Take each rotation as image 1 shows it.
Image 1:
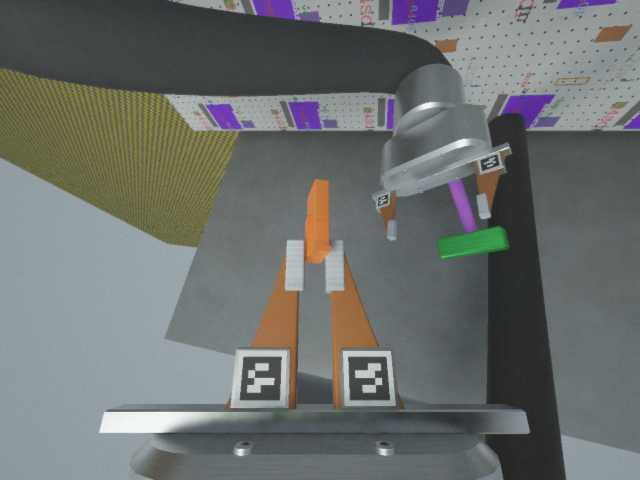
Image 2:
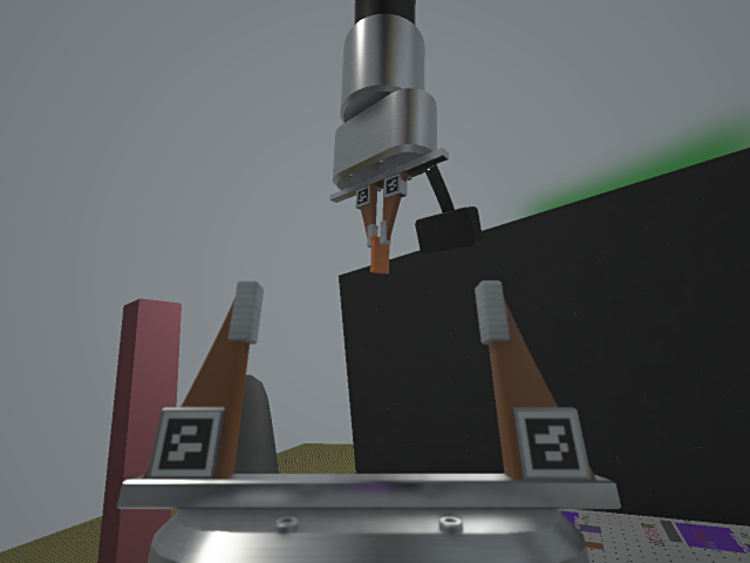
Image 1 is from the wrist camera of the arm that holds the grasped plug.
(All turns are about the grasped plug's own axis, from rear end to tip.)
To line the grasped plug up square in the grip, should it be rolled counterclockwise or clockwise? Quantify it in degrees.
13° counterclockwise
